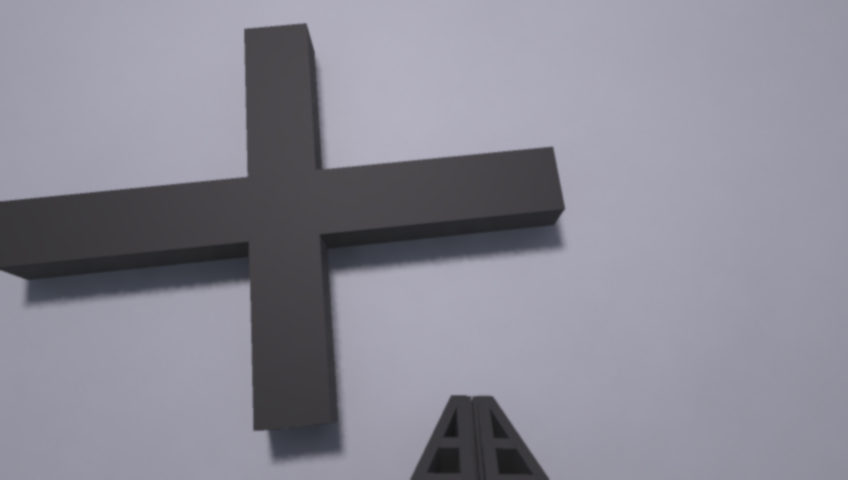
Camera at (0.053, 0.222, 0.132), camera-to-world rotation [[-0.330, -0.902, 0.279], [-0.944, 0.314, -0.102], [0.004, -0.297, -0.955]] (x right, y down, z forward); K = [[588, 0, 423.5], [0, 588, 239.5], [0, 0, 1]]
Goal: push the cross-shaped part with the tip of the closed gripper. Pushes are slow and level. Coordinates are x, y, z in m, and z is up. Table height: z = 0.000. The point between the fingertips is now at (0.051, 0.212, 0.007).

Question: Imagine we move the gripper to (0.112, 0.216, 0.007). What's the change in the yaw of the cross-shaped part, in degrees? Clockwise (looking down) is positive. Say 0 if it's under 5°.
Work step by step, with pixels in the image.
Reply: The push goes from (470, 417) to (361, 162).
In the image, it goes mostly up.
The center of mass is at (288, 213).
The push's line passes right of the center of mass.
Pushing up, right of the center of mass, turns it counterclockwise.
Answer: -19
